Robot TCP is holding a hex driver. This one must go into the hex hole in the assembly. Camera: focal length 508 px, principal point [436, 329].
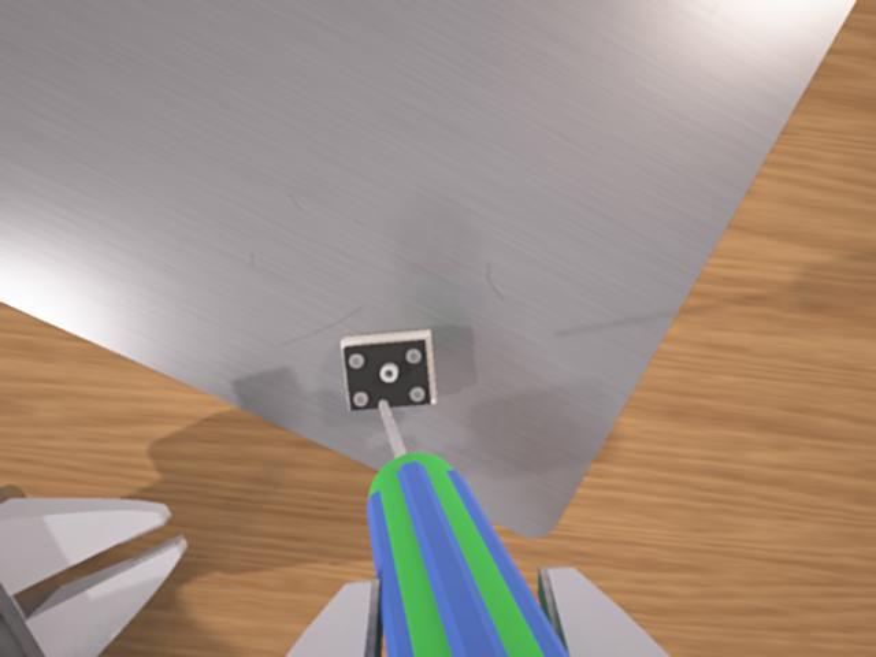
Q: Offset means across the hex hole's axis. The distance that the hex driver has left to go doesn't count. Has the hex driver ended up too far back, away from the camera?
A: Yes

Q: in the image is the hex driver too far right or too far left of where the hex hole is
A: too far right

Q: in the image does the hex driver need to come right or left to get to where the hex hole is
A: left

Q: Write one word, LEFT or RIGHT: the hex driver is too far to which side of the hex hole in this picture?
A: RIGHT

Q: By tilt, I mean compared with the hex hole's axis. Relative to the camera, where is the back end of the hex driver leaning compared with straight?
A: Toward the camera

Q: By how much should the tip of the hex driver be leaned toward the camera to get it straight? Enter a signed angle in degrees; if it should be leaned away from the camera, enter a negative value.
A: 5°

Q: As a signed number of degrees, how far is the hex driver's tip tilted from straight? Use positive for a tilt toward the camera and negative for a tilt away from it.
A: -5°

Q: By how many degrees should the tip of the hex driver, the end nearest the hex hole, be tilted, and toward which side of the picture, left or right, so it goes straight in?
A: 10° to the right

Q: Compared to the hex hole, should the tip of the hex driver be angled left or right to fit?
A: Right.
